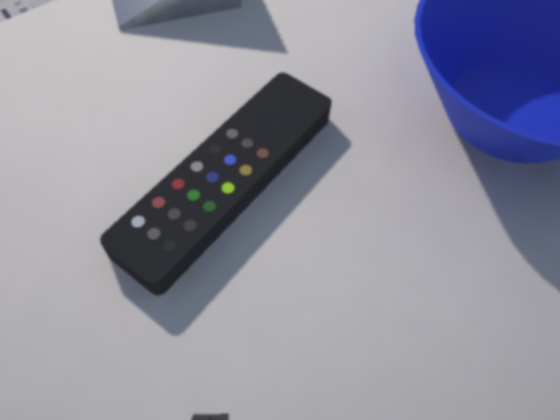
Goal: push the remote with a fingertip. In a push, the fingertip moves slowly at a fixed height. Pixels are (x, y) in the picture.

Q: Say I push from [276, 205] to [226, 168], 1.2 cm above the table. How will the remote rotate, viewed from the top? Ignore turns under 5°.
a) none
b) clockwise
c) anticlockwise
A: a

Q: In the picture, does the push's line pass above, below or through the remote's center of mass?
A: Through it
